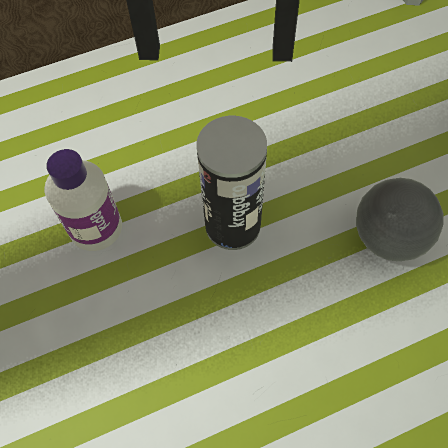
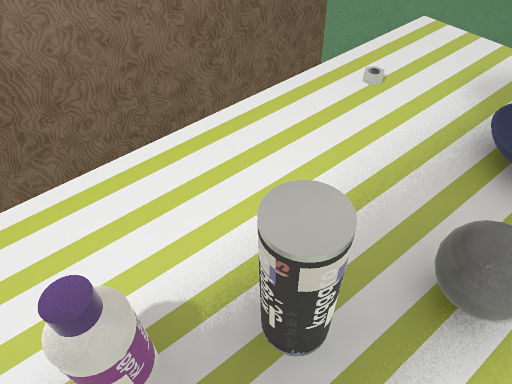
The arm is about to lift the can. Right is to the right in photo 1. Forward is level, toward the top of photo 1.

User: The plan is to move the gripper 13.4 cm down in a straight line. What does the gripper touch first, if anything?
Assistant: Nothing
